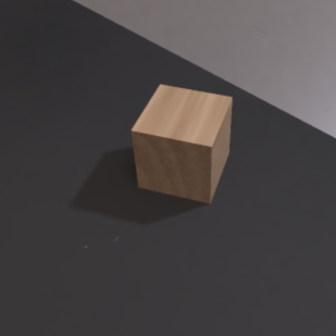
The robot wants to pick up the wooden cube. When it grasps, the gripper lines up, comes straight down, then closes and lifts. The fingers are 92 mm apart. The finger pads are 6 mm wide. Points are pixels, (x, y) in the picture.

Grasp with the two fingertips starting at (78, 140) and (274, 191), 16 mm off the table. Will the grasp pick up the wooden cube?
Yes.
